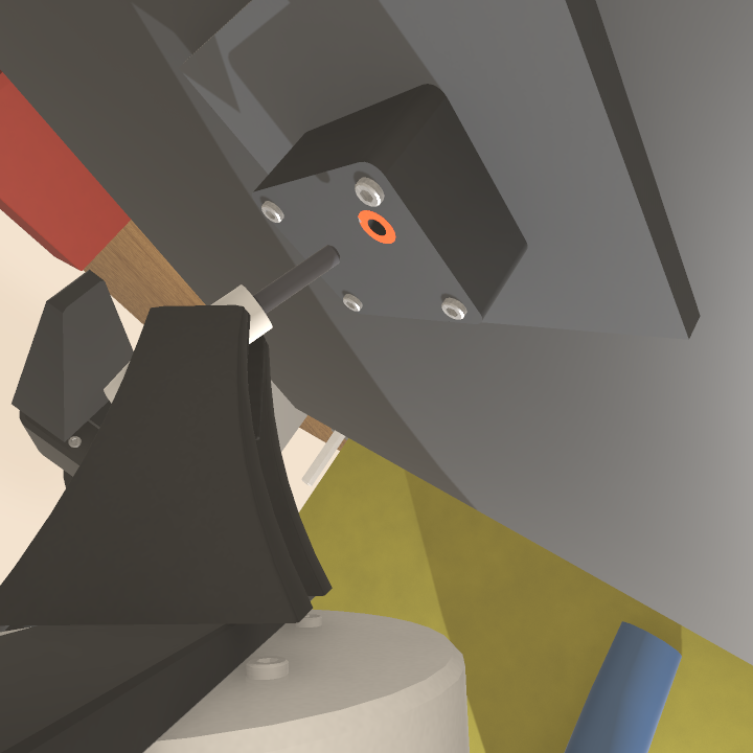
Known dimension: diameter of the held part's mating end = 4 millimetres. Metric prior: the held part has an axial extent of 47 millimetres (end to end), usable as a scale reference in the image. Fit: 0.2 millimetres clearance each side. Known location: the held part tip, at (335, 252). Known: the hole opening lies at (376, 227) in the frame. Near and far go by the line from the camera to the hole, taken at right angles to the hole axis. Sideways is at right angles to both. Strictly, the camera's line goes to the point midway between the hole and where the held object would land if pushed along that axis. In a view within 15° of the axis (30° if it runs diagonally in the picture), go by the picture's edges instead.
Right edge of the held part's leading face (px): (340, 258)
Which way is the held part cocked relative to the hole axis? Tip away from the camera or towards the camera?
Towards
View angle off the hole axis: 60°
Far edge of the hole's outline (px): (373, 231)
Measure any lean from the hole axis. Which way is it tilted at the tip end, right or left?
right
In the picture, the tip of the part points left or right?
right
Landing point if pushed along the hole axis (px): (362, 217)
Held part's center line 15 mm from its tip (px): (270, 297)
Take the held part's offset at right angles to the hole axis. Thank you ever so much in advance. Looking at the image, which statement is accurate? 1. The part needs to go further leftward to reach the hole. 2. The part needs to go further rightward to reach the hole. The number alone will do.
2
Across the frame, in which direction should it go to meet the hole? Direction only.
right
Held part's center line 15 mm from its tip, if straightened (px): (288, 312)
